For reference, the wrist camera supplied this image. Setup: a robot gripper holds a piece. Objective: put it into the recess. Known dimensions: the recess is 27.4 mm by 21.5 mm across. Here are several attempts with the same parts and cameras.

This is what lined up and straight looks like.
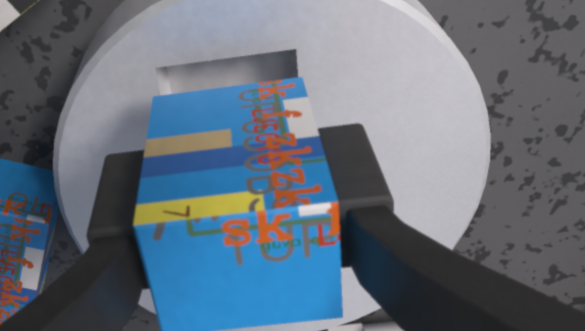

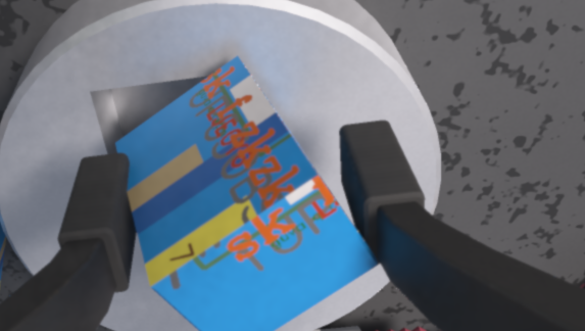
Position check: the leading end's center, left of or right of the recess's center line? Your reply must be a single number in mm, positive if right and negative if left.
6
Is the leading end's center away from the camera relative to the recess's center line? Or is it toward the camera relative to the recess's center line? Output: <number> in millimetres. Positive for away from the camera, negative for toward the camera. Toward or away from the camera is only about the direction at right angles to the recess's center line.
-2
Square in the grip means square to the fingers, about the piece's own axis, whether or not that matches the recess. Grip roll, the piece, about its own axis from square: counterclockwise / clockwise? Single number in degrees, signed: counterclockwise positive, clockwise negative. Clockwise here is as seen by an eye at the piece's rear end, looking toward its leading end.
25
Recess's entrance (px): (172, 130)
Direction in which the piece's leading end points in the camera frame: [-0.23, -0.55, 0.80]
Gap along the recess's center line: 5 mm

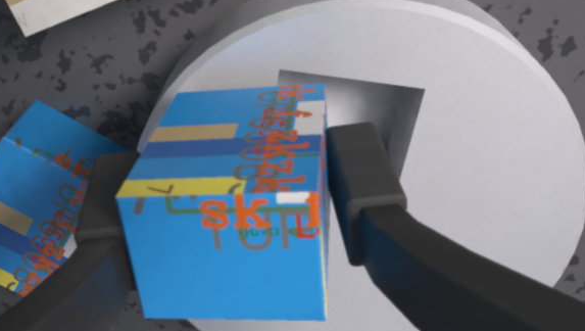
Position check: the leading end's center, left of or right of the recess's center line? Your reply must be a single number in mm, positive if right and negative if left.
-16
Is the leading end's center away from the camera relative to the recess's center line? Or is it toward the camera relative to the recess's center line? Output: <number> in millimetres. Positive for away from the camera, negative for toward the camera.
-2
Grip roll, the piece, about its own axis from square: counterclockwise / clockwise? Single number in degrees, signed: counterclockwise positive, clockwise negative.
0
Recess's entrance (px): (340, 130)
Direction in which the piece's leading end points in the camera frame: [0.18, -0.48, 0.86]
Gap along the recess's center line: 8 mm

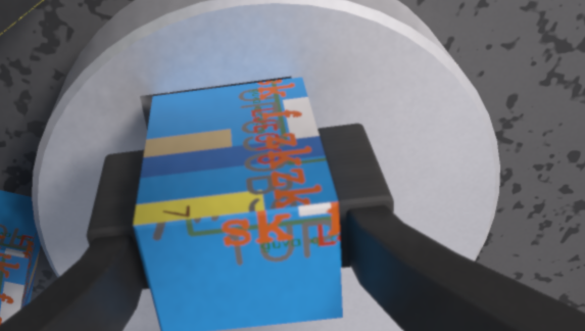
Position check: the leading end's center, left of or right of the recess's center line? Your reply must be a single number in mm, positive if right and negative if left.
2
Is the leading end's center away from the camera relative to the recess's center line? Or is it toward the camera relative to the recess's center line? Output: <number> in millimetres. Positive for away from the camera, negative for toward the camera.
0
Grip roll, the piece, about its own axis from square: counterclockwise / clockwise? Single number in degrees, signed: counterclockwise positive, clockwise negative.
0
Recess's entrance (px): (222, 137)
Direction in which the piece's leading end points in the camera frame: [0.00, -0.55, 0.84]
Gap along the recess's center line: 0 mm

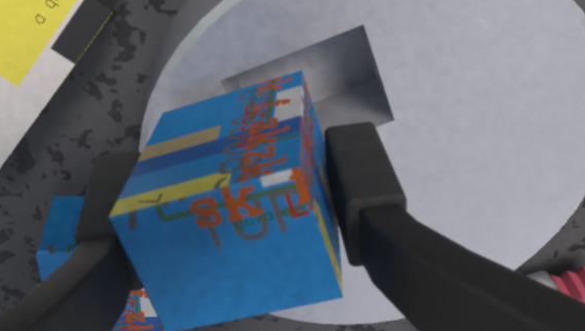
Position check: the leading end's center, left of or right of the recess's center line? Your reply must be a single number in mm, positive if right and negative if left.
-12
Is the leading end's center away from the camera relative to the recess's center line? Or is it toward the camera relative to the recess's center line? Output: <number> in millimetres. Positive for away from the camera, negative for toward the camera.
3
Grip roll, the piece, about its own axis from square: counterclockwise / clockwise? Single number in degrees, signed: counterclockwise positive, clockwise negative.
12
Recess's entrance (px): (309, 100)
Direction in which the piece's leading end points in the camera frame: [0.14, -0.46, 0.88]
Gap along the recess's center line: 6 mm
